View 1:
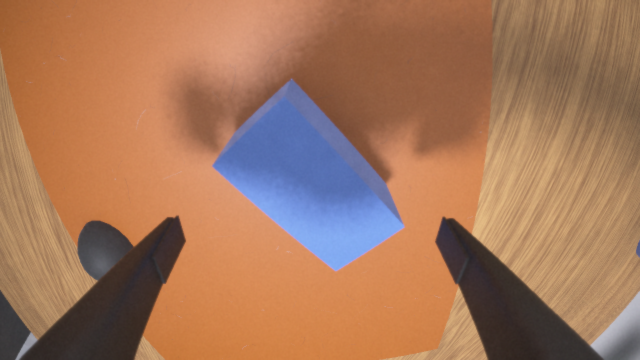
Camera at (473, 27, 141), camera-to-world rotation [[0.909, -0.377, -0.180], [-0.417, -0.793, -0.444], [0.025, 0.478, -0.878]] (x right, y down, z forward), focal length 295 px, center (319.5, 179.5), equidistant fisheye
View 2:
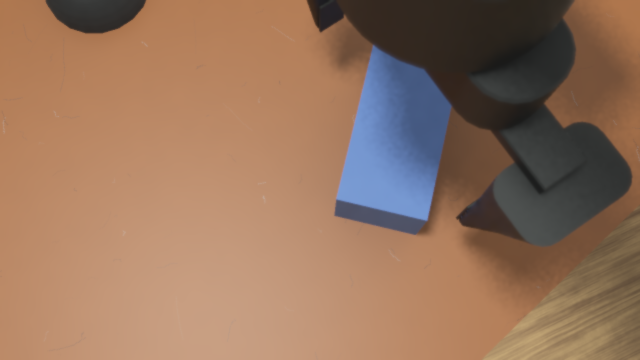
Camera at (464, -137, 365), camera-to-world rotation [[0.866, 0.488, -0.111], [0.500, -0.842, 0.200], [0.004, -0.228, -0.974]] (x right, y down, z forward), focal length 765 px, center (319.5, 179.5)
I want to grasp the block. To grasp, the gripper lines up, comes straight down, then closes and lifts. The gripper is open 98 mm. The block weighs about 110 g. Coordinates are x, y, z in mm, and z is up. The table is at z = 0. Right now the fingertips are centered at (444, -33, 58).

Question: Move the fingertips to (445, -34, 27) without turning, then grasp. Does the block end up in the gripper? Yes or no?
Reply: Yes

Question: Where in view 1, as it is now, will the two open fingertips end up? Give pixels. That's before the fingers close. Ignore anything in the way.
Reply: (209, 187) and (418, 188)

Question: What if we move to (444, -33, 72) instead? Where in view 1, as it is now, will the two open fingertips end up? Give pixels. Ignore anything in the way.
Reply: (170, 252) and (451, 253)

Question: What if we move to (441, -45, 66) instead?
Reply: (190, 266) and (443, 266)

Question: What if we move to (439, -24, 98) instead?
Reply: (109, 294) and (463, 303)

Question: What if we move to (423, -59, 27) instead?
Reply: (205, 241) and (391, 243)

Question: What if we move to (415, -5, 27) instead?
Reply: (133, 164) and (336, 164)

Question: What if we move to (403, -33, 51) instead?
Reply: (130, 244) and (340, 253)
